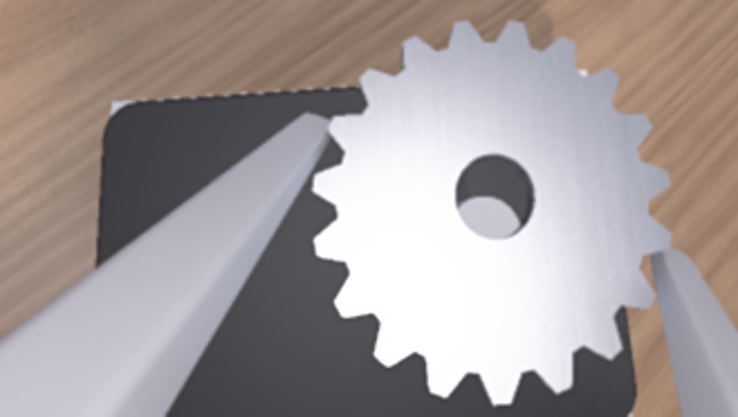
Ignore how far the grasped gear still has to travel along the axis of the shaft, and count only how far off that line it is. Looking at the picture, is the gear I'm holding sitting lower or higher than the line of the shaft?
higher

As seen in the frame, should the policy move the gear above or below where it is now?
Below
